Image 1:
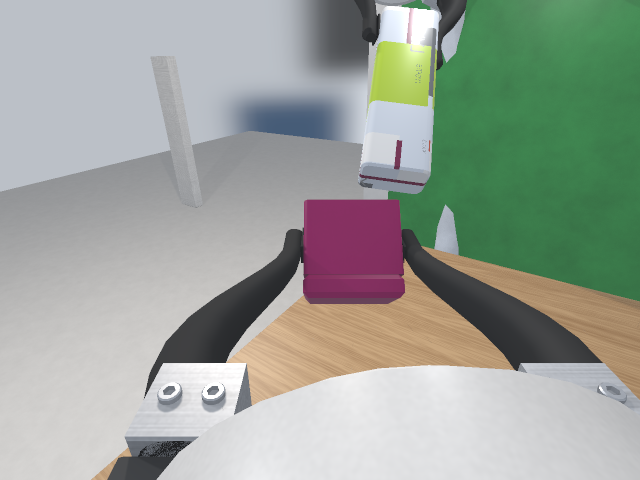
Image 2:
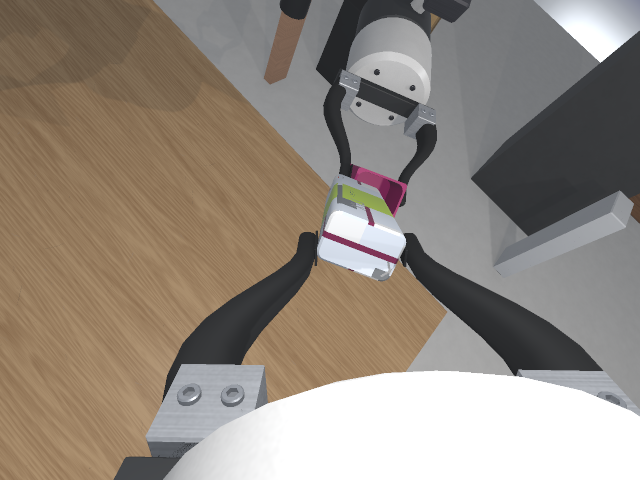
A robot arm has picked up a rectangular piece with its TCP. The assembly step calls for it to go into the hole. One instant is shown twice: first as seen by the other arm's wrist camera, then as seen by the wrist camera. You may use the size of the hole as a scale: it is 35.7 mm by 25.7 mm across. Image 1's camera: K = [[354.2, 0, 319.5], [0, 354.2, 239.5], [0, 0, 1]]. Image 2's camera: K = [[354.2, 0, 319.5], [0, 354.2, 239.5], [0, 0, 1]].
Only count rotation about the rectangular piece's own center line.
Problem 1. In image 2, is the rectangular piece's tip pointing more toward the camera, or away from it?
Away
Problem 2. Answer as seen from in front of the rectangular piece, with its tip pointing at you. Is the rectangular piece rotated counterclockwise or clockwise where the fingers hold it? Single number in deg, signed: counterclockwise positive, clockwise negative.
21
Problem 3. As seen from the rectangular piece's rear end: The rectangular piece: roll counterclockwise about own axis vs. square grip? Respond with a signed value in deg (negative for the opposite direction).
-21
